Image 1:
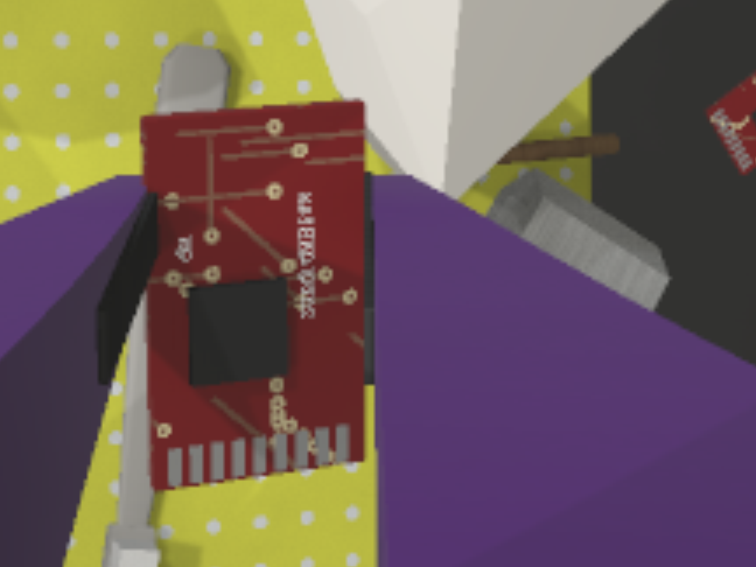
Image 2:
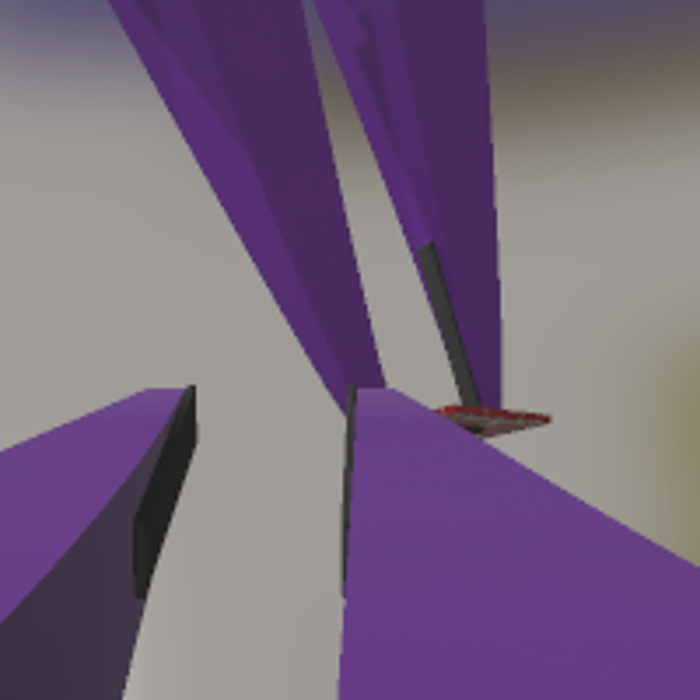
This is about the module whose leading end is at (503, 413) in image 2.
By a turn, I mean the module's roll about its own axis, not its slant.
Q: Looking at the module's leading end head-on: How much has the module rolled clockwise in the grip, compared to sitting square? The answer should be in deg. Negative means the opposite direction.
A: 20
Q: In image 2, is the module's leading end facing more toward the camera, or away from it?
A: Toward
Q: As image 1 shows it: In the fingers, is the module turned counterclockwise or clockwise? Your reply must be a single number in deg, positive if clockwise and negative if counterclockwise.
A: -20
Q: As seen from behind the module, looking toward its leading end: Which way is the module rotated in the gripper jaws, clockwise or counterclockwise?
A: Counterclockwise
